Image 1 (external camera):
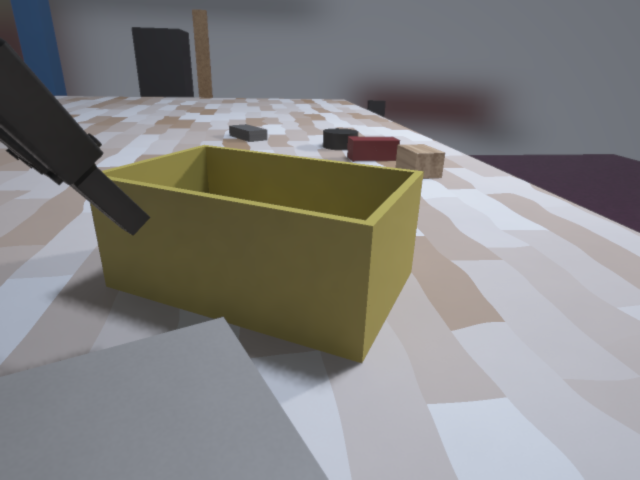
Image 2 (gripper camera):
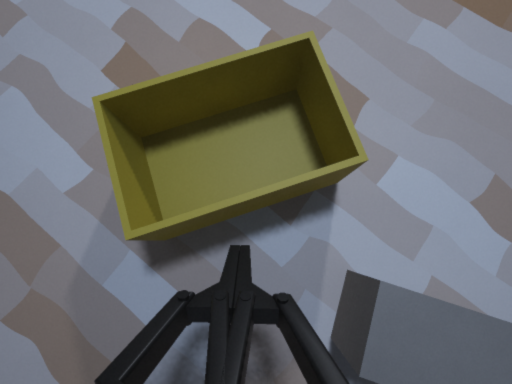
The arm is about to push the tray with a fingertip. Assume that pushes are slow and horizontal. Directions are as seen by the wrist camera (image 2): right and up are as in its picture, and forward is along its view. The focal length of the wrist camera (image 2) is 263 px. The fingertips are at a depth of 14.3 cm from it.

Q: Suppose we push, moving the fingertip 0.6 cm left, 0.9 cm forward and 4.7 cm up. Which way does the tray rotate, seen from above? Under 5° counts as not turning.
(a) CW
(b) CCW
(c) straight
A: c

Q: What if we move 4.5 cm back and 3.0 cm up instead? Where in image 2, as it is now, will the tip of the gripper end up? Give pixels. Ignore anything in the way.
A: [232, 198]

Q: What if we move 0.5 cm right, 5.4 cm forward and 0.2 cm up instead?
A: [251, 232]

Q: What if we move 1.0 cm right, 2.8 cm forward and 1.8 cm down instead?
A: [258, 269]

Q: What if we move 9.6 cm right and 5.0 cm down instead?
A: [417, 343]

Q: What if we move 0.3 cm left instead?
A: [235, 251]

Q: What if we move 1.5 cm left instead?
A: [212, 251]

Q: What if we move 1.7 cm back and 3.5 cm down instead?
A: [238, 333]

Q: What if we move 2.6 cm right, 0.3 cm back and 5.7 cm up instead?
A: [288, 146]
